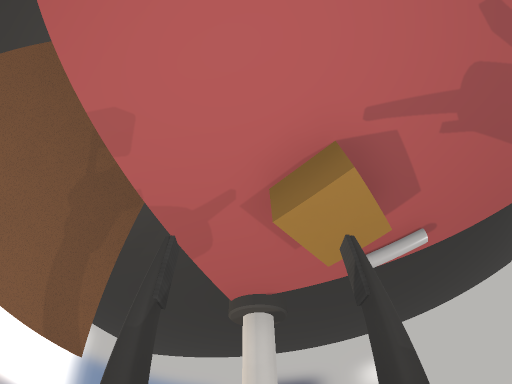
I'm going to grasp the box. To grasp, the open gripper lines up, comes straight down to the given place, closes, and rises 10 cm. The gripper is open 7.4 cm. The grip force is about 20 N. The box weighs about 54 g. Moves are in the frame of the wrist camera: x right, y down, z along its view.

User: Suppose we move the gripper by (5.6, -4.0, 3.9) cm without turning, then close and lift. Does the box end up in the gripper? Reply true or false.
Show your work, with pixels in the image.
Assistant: Open fingertips: (291, 162) and (394, 166)
Their height above the table: 3.5 cm
Way in: clear.
The fingers overlap it by 0.4 cm from their tips.
They meet a corner or a slope.
That's too steep for friction to hold.
Answer: false

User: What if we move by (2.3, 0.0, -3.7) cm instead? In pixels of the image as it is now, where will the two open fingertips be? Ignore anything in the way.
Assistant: (211, 274) and (433, 257)

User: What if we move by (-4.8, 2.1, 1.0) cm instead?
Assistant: (108, 267) and (237, 279)

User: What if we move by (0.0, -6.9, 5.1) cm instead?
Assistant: (204, 123) and (313, 124)

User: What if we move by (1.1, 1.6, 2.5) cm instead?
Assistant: (212, 261) and (342, 258)

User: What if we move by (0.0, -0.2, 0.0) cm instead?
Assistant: (177, 237) and (342, 236)

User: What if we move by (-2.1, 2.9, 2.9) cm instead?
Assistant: (164, 276) and (286, 279)

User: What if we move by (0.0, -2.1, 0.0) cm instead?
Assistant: (176, 195) and (343, 195)

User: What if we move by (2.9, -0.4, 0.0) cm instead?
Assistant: (242, 236) and (394, 230)
